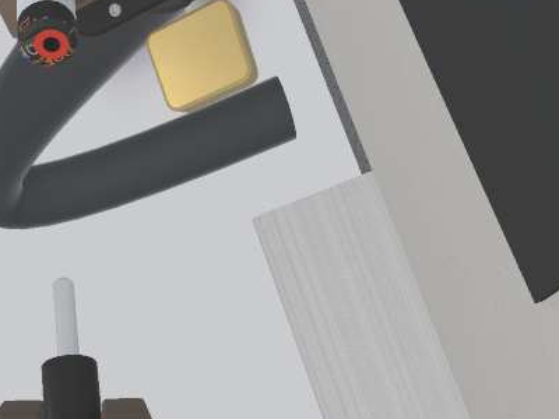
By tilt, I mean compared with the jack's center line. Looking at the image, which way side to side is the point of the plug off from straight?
Left

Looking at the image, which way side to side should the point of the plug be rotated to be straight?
Right

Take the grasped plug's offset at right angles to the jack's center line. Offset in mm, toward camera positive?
2.2 mm
